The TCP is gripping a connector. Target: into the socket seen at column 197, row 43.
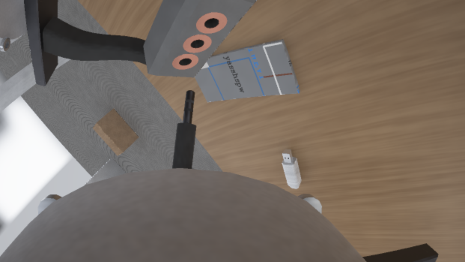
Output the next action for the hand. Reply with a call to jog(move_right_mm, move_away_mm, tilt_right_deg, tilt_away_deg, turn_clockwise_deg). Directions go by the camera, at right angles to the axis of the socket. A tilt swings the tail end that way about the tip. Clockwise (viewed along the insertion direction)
jog(6.3, -26.4, 19, -6, 0)
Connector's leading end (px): (190, 91)
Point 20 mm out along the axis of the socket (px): (213, 99)
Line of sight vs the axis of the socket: 52°
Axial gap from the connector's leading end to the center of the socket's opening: 1.5 mm
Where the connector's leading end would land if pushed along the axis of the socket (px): (189, 87)
